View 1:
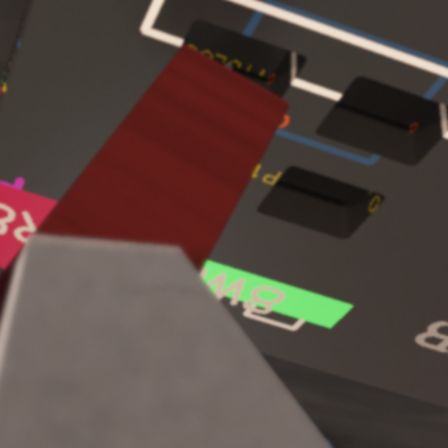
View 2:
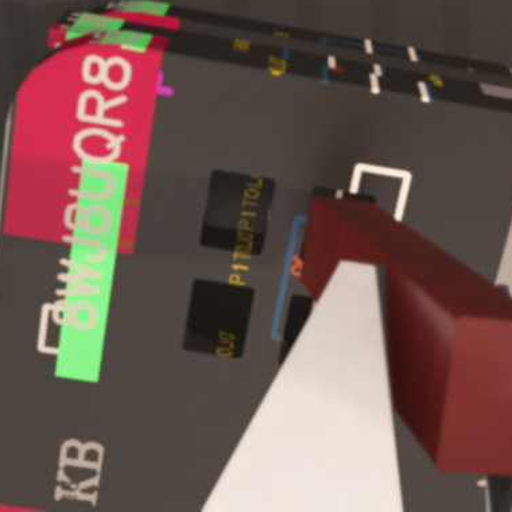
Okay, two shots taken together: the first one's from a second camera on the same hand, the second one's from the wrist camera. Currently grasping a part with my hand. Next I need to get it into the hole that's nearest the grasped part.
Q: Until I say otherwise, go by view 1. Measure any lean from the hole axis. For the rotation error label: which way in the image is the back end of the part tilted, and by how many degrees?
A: Left, 14.4°
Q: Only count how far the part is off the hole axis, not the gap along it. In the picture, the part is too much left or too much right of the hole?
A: Too much left
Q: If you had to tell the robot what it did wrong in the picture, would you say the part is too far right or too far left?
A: I'd say it's too far left.
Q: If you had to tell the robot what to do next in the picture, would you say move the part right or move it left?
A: I'd say move it right.
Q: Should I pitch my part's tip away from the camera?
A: No.
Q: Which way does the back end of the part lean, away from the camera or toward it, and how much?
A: Toward the camera, 15.1 degrees.
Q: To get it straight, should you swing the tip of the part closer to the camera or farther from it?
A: closer
